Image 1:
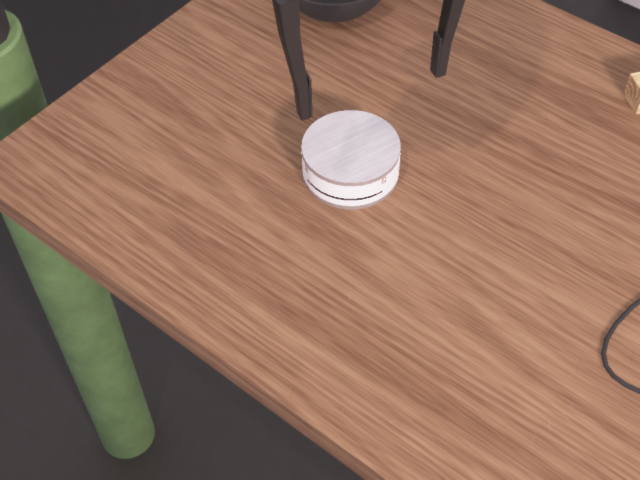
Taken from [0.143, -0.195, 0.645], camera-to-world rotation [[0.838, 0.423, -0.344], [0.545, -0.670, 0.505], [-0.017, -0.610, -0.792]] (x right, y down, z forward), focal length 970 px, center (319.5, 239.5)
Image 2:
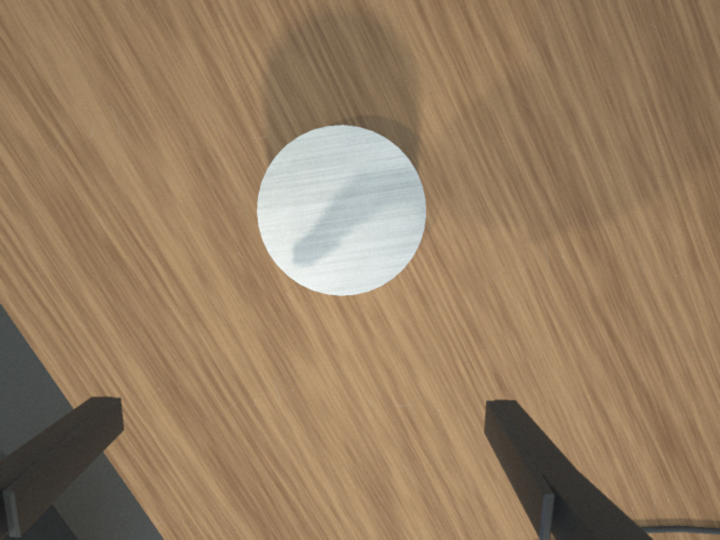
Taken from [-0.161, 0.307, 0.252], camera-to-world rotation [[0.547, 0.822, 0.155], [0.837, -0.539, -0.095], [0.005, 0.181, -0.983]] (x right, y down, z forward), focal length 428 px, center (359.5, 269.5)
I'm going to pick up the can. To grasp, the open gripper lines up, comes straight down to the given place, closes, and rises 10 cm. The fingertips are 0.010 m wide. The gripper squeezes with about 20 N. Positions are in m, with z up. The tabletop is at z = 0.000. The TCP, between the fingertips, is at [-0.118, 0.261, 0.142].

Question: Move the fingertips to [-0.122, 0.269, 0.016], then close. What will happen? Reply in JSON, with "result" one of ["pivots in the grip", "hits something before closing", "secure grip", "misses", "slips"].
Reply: {"result": "slips"}

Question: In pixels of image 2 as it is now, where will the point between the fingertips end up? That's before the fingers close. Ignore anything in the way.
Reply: [339, 285]

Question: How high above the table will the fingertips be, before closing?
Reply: 0.016 m
